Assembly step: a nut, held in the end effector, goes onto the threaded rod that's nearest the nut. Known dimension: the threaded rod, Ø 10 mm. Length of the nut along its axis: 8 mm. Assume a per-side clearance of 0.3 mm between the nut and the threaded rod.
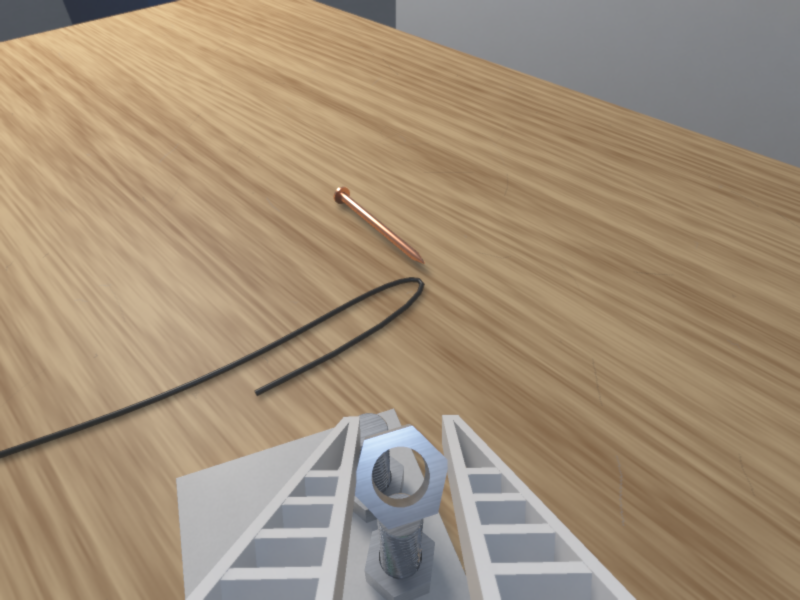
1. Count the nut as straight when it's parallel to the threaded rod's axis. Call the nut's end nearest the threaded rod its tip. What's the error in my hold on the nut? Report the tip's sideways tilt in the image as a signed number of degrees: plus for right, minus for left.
-3°

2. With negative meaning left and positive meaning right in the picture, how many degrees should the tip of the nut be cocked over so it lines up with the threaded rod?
3°

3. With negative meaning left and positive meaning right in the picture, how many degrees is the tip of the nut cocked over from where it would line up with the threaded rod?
-3°

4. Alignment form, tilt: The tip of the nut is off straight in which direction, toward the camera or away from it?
The tip is off straight by 34° away from the camera.

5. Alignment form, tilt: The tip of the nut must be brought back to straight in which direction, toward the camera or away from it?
The tip must be brought back 34° toward the camera.

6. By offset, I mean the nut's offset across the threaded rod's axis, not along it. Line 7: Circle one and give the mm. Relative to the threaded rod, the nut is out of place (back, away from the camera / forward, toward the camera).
Back, away from the camera, 3 mm

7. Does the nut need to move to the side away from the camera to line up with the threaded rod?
No
